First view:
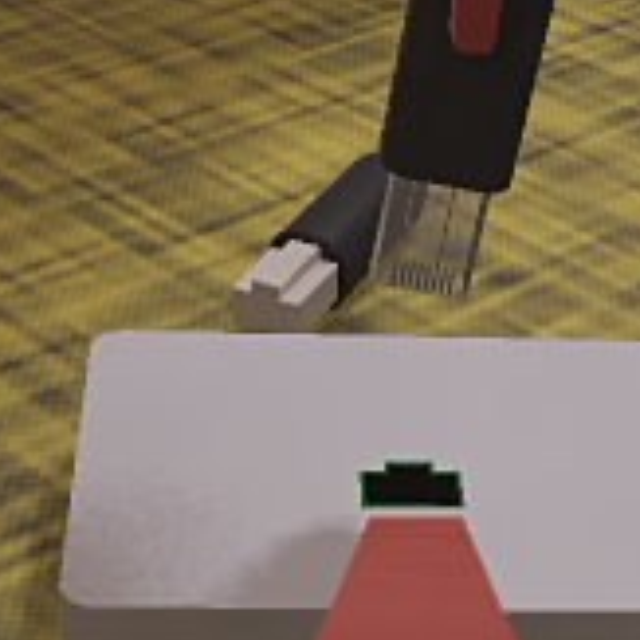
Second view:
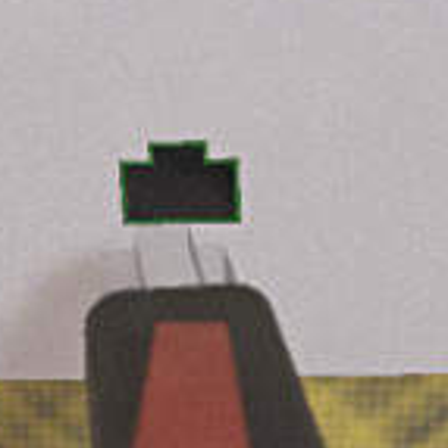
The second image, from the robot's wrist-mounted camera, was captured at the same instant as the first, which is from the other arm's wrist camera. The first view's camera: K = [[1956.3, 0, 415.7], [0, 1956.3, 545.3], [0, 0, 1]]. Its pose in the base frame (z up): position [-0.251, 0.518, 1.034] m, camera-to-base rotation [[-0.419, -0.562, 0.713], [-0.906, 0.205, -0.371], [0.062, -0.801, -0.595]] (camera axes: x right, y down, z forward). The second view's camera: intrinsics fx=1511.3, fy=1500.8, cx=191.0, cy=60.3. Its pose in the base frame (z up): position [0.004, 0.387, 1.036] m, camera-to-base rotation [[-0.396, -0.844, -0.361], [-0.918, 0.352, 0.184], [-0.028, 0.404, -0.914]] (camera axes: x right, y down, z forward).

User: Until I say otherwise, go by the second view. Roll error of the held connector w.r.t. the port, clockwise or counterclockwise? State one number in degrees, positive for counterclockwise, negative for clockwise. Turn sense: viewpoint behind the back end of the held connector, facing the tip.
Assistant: -2
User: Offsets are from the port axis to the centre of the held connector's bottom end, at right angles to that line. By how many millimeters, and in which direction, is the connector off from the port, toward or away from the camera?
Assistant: 5.5 mm toward the camera
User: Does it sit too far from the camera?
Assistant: No.
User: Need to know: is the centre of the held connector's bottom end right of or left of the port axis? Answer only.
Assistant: Left
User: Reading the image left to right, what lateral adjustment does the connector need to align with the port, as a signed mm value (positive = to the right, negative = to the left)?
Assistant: +1.2 mm
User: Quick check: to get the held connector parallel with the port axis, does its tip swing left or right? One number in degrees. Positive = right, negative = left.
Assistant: 8
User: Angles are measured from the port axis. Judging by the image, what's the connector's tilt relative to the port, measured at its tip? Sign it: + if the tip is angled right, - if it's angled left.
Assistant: -8°
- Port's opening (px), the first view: x=411, y=489
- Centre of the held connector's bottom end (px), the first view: x=417, y=284
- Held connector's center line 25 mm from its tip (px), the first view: x=461, y=87
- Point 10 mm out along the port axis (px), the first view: x=416, y=424
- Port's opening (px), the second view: x=180, y=191
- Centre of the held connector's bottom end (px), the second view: x=161, y=278
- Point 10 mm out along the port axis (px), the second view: x=176, y=238
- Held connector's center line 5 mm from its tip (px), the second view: x=166, y=302
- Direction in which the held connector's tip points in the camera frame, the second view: [-0.12, -0.29, 0.95]
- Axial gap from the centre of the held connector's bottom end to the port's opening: 26.8 mm
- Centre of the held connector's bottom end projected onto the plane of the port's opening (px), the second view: x=172, y=146
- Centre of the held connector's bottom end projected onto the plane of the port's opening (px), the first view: x=404, y=464
